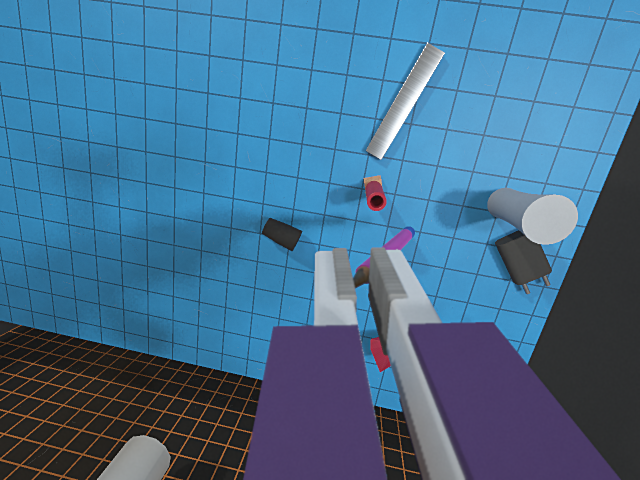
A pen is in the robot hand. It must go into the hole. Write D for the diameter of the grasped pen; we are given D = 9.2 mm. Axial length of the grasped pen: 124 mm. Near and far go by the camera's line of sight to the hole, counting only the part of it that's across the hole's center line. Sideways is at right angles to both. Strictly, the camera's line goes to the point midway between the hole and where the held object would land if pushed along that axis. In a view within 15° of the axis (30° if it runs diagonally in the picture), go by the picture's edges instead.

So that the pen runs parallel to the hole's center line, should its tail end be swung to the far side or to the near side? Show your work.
Leading end at [409, 232]
50 mm back along its center line: [392, 247]
If it were straight, that would be at [421, 260]
The difference has a component of 18.3 px to the near side
At about 1.5 px/mm, that's 18.3 / 1.5 = 12.2 mm
Its tail end leans asin(12.2 / 50) = 14° that way, so its leading end points to the far side
Answer: Far side

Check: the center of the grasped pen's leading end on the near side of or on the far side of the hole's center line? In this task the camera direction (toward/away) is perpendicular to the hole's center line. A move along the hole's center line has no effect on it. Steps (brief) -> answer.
Leading end at [409, 232], hole at [376, 201]
Gap along the axis ≈ 24.8 mm
Pushed straight in, it lands at [404, 221]
Its miss has a component of 28.1 px to the far side
Scale that way ≈ 1.16 px/mm
Offset = 28.1 / 1.16 = 24.2 mm
Answer: Far side

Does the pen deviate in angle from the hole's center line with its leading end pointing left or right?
Right
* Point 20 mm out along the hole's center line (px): [378, 208]
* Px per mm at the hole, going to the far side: 1.2
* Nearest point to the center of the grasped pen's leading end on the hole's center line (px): [378, 210]
